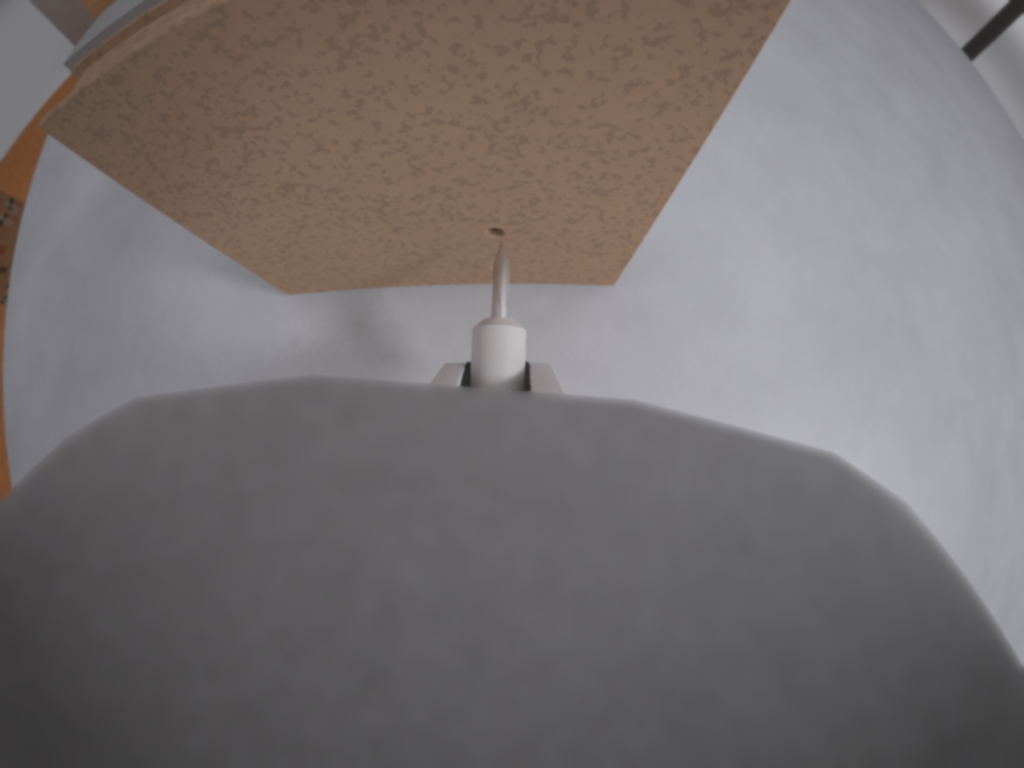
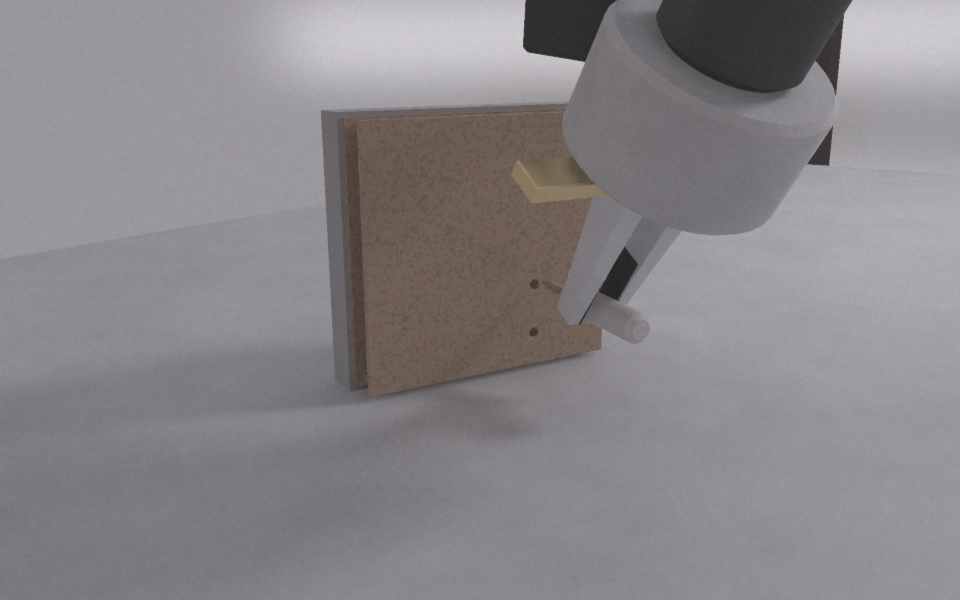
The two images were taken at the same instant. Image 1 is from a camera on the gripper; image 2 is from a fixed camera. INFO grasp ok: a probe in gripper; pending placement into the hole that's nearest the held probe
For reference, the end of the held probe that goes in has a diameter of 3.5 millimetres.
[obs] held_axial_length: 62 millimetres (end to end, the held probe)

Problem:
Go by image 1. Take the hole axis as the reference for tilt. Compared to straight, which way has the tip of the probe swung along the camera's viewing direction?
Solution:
Toward the camera
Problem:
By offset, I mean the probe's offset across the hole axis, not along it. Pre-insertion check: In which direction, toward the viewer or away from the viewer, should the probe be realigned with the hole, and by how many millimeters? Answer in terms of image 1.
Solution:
Away from the viewer, 1.7 mm
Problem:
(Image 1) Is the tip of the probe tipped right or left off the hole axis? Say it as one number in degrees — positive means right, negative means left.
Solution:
1
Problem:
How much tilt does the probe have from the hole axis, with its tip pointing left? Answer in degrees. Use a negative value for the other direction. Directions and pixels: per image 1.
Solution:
-1
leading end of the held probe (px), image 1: (502, 241)
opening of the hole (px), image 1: (494, 233)
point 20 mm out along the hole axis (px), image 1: (493, 316)
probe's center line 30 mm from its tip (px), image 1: (497, 377)
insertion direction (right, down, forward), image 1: [0.00, -1.00, 0.10]
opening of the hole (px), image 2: (534, 284)
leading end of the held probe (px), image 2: (542, 281)
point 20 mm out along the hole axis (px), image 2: (564, 295)
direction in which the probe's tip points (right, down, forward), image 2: [-0.48, -0.28, 0.83]
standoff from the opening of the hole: 2.9 mm
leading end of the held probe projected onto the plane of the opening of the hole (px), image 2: (538, 280)
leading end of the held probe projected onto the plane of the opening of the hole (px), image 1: (502, 229)
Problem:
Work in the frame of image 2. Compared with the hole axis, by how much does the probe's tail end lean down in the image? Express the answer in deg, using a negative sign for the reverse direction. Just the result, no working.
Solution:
3
